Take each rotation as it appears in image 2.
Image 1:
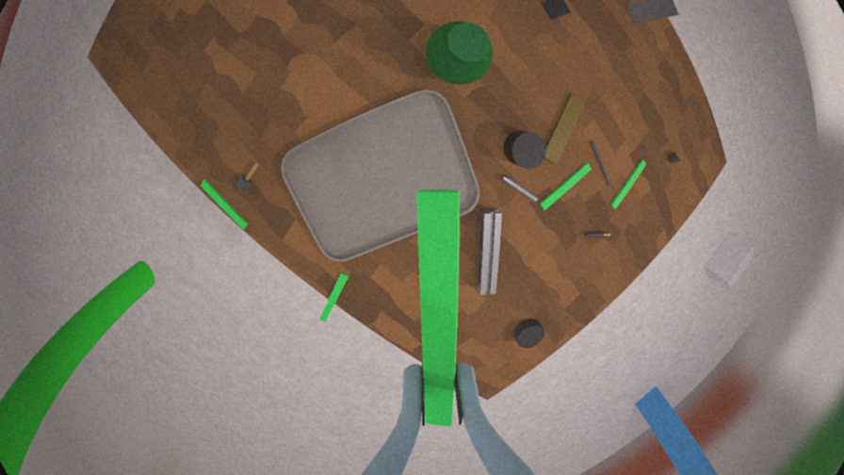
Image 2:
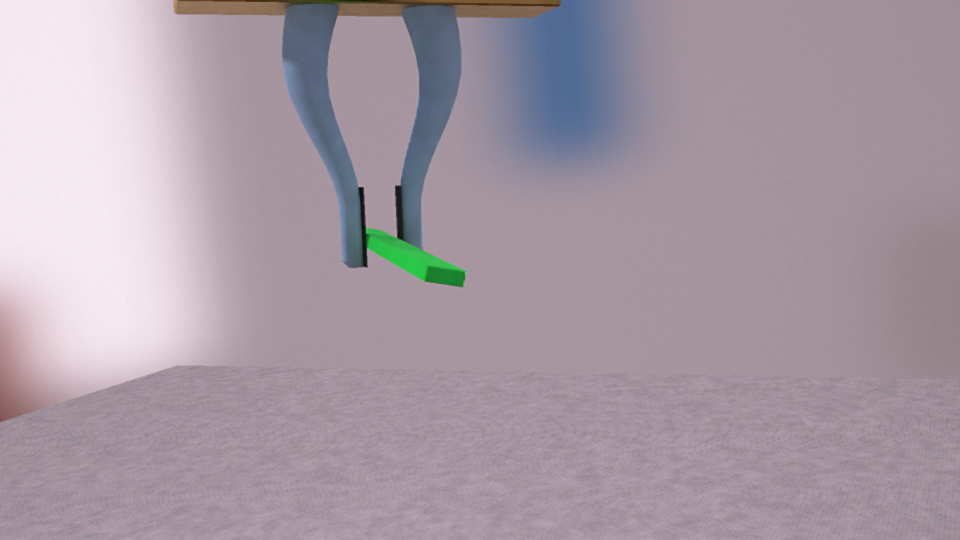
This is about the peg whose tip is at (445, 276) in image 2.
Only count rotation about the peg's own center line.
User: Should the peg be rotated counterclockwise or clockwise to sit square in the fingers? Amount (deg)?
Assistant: counterclockwise, 12.5°
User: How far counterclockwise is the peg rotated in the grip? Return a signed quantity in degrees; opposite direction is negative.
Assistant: -12.5
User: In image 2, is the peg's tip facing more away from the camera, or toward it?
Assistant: toward
